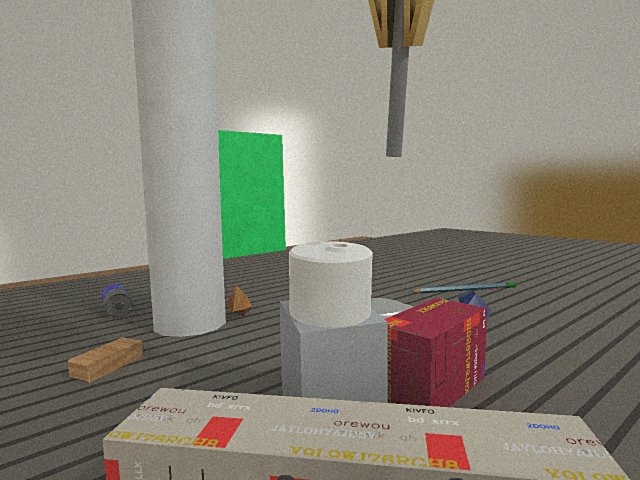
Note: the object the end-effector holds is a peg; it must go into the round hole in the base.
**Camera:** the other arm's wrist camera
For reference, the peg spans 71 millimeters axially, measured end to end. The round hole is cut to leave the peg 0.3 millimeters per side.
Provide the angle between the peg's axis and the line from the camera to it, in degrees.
85°

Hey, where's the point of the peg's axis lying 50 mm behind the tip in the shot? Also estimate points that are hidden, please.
[400, 47]

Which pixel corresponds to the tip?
[393, 156]

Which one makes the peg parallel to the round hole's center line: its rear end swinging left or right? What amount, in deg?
left, 1°

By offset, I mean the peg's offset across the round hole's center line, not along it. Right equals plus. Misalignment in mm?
26.6 mm

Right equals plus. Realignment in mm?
-26.6 mm

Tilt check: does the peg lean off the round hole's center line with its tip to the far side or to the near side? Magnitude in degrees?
far side, 4°

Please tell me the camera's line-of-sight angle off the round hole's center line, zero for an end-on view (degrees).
77°

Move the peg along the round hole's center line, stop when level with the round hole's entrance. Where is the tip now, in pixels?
[390, 249]

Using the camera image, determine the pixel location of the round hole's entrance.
[340, 245]

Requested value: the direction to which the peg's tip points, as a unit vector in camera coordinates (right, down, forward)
[-0.02, 0.96, 0.27]

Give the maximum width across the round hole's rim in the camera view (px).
16 px

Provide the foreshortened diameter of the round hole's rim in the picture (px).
3 px

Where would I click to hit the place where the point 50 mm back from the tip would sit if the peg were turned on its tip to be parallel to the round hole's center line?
[397, 49]

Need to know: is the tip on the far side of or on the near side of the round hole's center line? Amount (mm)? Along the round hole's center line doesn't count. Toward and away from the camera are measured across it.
Can't tell exactly from this view: probably between 8.0 mm to the near side and 3.0 mm to the far side. A closer look or another angle would help.
